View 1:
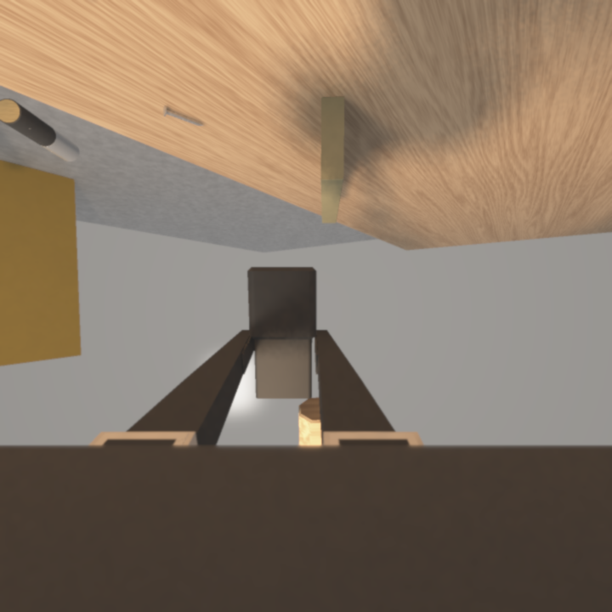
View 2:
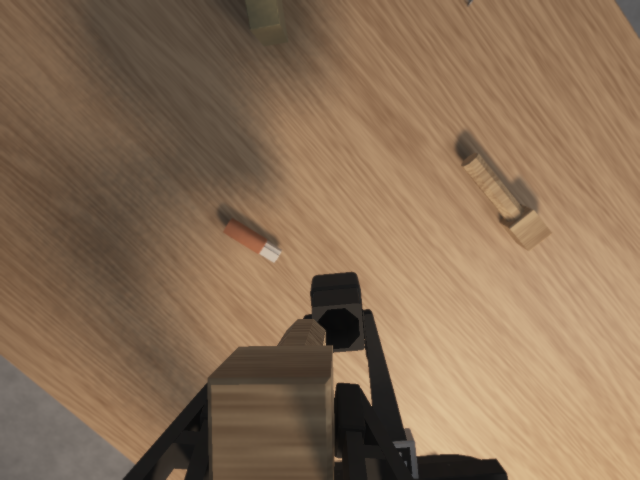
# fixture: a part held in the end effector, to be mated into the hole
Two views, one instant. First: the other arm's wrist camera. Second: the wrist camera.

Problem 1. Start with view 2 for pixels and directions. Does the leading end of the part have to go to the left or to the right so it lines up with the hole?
right
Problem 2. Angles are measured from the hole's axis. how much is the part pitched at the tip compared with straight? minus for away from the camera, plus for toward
-11°
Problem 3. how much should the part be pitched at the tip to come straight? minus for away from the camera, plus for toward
+11°
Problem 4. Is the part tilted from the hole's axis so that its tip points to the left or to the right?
right
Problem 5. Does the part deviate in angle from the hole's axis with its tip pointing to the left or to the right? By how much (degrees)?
right, 2 degrees
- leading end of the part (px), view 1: (317, 408)
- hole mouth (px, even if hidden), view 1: (285, 387)
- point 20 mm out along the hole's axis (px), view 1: (286, 434)
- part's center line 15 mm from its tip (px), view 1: (317, 437)
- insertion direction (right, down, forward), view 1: [0.00, -0.99, -0.15]
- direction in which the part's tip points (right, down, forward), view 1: [-0.01, -0.94, -0.34]
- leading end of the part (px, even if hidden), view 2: (306, 338)
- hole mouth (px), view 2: (338, 328)
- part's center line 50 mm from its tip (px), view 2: (292, 377)
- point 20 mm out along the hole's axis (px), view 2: (339, 349)
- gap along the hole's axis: 9 mm
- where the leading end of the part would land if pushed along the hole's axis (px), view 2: (307, 329)
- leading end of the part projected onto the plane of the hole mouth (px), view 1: (317, 385)
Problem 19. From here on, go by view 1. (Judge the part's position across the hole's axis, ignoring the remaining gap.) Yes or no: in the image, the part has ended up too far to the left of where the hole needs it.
No
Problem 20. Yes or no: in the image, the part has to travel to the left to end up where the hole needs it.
Yes
